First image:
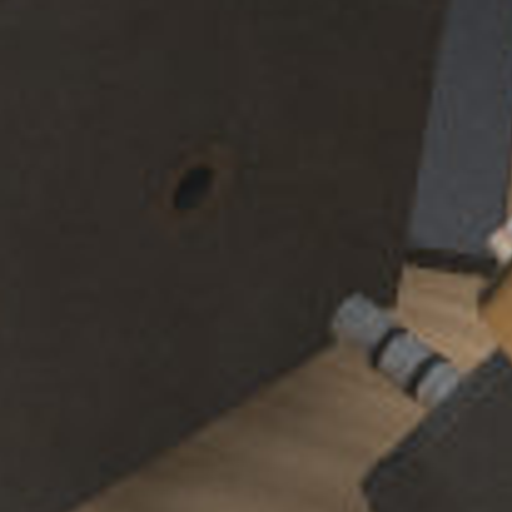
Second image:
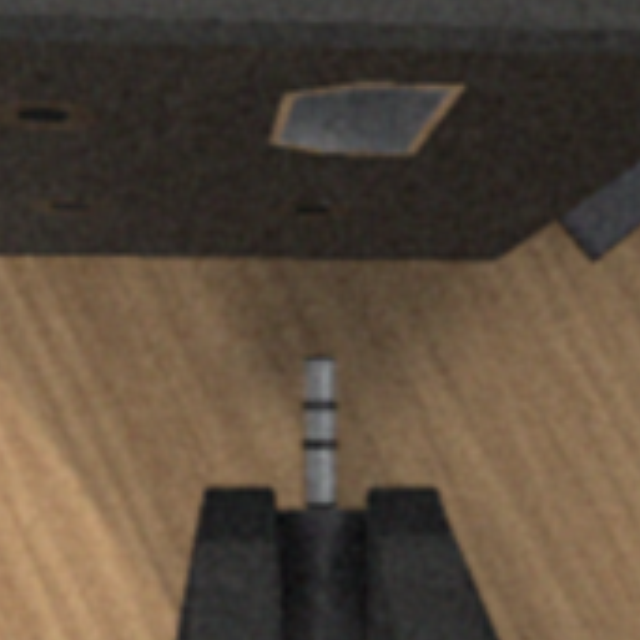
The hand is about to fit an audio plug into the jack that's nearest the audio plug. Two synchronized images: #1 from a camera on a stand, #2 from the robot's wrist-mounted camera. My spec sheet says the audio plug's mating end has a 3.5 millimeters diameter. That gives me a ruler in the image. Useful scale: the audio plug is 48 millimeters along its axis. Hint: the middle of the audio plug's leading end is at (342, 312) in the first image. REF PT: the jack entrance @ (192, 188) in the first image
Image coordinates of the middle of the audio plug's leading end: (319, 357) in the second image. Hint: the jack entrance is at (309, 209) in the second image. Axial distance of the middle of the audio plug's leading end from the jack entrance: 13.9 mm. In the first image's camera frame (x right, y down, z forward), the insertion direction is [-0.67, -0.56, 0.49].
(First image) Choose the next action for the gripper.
Shift the audio plug 2 mm toward the viewer. Then slide it straight in.
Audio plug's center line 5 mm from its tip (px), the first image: (395, 352)
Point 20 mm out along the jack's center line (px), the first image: (399, 348)
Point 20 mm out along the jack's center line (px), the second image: (310, 421)
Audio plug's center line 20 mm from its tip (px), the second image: (321, 574)
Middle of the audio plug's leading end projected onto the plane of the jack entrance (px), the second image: (317, 214)
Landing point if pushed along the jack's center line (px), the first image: (201, 202)
